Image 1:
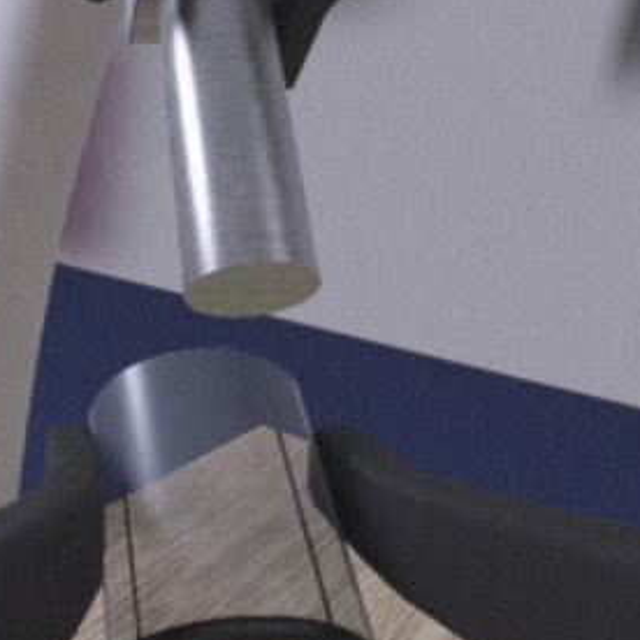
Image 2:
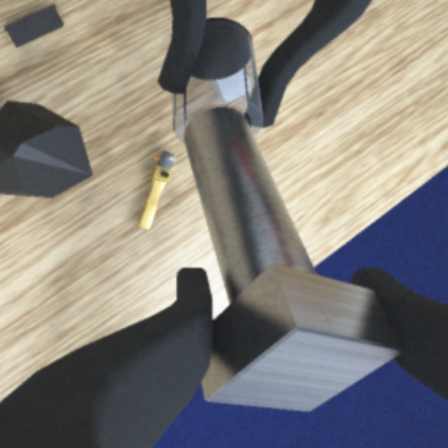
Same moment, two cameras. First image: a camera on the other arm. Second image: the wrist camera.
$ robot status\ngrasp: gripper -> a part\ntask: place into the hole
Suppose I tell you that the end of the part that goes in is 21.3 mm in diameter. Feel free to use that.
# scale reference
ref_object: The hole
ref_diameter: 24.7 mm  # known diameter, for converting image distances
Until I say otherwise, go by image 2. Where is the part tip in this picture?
(216, 134)
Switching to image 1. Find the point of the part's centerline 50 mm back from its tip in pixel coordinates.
(218, 54)
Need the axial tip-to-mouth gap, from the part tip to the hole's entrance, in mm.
15.4 mm
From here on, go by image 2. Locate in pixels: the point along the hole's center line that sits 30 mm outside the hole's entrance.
(222, 197)
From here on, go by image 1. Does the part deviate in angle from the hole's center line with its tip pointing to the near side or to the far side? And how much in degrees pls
Far side, 16.7°
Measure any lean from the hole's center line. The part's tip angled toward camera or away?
away
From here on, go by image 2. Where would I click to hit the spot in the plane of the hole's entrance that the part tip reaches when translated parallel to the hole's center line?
(213, 98)
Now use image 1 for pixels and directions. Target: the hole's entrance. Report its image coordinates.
(192, 411)
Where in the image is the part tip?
(251, 291)
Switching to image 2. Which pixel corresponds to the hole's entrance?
(217, 126)
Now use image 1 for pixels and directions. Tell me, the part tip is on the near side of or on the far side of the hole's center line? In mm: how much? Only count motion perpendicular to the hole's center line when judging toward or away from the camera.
Near side, 7.9 mm
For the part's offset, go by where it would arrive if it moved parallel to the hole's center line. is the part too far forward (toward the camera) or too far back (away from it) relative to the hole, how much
too far forward, 7.9 mm
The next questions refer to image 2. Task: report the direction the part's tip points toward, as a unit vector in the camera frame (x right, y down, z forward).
[-0.14, -0.68, 0.72]
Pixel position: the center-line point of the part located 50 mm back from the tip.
(260, 256)
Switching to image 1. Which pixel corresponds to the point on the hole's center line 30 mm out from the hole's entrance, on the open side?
(167, 276)
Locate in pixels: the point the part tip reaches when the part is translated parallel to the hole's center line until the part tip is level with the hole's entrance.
(273, 367)
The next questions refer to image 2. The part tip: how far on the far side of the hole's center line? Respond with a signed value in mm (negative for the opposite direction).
-15.4
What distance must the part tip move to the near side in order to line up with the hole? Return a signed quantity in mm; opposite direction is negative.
-15.4
